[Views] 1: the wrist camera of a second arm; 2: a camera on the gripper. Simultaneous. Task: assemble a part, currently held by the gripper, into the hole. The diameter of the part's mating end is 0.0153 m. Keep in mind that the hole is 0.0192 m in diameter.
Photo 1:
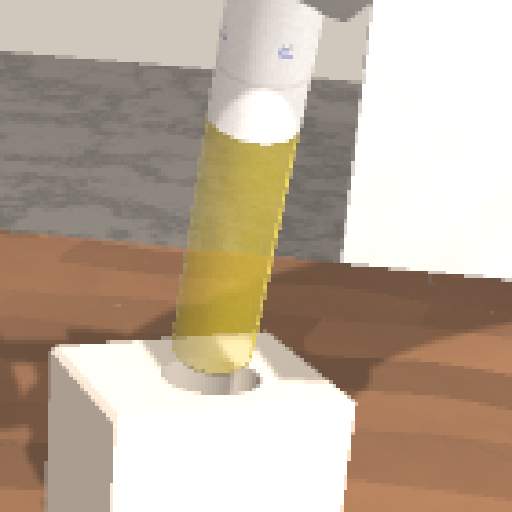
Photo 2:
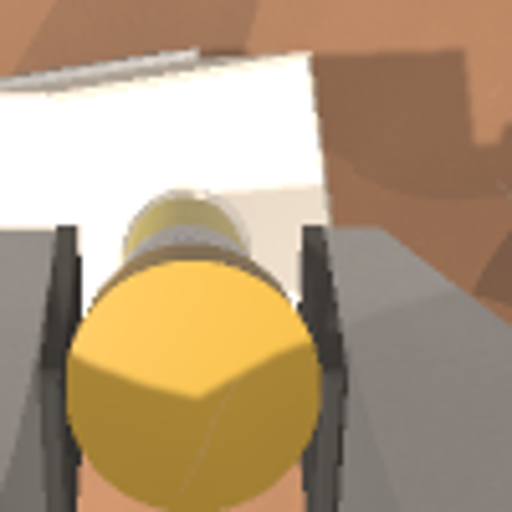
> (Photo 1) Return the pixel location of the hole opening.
(211, 376)
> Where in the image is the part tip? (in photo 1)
(211, 351)
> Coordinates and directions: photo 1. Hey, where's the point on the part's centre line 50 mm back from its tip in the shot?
(255, 108)
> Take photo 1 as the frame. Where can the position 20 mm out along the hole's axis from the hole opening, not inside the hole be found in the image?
(219, 274)
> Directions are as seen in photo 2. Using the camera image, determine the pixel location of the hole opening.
(187, 256)
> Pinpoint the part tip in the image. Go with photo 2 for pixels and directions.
(185, 253)
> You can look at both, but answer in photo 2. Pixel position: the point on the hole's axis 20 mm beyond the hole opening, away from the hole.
(237, 271)
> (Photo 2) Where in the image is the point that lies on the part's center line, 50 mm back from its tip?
(188, 302)
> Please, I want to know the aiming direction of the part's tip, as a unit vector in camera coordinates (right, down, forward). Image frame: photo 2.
[0.00, -0.13, 0.99]
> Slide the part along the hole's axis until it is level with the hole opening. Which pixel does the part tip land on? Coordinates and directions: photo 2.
(171, 249)
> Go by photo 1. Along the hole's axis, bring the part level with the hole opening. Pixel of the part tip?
(208, 380)
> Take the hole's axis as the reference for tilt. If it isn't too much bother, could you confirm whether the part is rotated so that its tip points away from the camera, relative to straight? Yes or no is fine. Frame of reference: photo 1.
Yes
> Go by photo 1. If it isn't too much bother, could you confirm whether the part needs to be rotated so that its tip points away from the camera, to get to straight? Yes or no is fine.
No
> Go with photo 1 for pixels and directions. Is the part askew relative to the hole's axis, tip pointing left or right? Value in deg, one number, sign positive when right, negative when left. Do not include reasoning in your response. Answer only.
-5
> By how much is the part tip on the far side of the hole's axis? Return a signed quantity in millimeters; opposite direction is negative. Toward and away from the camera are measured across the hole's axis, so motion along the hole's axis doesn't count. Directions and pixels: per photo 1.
-2.4
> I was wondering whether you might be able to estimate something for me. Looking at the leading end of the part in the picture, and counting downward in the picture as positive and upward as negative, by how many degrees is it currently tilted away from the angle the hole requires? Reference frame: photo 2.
-5°
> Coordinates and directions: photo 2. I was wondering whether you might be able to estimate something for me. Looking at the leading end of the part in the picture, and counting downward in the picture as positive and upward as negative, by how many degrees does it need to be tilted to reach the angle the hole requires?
+5°
